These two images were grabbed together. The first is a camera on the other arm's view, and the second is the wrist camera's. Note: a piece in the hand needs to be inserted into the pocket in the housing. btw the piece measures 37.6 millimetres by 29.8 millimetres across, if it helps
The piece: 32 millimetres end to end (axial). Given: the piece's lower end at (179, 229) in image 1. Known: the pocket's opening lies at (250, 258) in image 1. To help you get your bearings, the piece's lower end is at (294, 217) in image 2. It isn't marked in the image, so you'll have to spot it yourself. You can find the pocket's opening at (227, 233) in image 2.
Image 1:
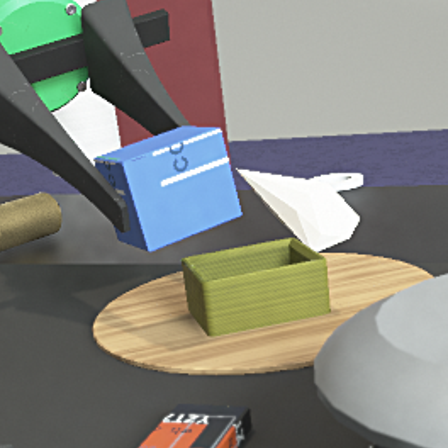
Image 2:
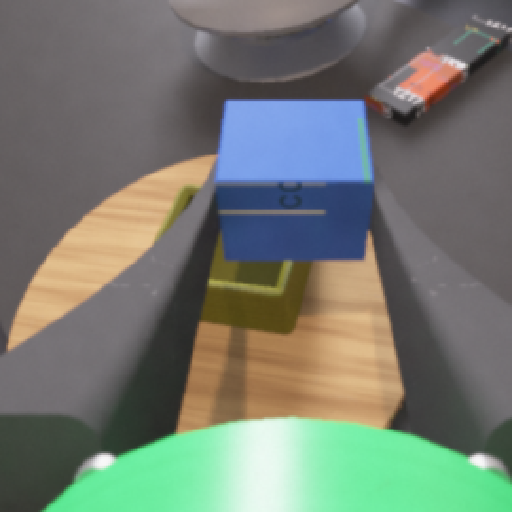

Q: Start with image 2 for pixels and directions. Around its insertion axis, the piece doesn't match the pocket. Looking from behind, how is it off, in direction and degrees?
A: Counter-clockwise by 14°
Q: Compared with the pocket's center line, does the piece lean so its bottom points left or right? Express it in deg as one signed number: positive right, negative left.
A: -7
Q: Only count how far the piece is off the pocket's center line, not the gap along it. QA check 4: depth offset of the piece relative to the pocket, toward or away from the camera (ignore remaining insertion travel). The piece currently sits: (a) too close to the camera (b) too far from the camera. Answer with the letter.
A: a
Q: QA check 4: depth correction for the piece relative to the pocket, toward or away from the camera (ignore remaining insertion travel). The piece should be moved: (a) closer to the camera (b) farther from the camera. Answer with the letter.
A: b
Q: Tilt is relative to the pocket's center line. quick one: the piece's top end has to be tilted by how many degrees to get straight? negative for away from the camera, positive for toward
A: -3°
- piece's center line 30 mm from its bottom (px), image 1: (156, 148)
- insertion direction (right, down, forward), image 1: [0.13, 0.92, 0.36]
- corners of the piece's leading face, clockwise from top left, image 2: (234, 180), (355, 180), (362, 260), (226, 260)
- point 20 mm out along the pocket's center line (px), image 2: (214, 190)
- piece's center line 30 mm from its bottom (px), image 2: (294, 143)
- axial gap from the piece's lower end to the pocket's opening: 15 mm
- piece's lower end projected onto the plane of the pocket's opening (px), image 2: (301, 250)
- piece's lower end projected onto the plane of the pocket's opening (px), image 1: (184, 268)
